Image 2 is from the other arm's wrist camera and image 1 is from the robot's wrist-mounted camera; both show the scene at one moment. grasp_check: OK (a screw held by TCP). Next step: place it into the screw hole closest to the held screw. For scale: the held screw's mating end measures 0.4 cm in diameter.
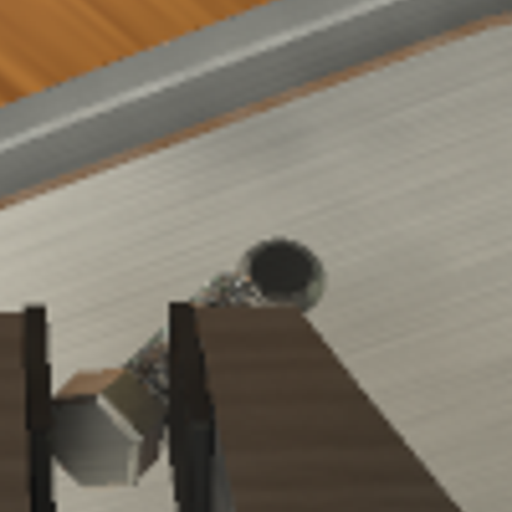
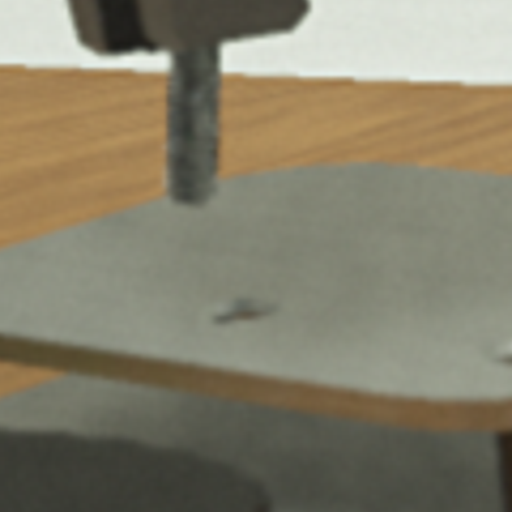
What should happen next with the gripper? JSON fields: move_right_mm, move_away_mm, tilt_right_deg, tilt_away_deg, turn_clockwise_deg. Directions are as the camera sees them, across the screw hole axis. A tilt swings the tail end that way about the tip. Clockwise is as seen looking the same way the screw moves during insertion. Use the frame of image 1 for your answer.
{"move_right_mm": 2.9, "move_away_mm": 3.5, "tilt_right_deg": 21, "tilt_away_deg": -1, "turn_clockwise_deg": 0}

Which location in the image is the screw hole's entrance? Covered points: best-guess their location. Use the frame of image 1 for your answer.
x=280, y=279

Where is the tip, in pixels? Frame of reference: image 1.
x=235, y=297

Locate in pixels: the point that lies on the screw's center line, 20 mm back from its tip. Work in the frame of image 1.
x=95, y=439

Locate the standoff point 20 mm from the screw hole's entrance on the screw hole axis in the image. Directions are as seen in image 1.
x=265, y=426

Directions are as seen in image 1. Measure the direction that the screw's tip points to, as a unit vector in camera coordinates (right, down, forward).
[0.52, -0.44, 0.74]

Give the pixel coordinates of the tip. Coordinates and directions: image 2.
x=191, y=194

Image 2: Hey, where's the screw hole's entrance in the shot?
x=238, y=309

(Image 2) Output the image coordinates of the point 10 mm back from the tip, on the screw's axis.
x=194, y=77

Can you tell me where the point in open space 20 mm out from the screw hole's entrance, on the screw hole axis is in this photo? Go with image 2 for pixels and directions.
x=212, y=47

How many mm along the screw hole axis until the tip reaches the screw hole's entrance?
9.9 mm

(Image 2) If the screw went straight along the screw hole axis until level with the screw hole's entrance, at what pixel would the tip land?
x=204, y=325

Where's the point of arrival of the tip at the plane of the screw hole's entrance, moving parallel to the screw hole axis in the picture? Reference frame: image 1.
x=244, y=231

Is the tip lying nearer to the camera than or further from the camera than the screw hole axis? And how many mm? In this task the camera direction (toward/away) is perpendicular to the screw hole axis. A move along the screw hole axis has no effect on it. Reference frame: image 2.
Nearer, 3.7 mm

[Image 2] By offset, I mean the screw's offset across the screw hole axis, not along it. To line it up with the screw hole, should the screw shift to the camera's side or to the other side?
the other side

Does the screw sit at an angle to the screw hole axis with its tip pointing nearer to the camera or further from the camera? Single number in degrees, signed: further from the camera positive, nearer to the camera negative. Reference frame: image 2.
20

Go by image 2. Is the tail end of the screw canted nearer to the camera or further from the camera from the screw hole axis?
Nearer
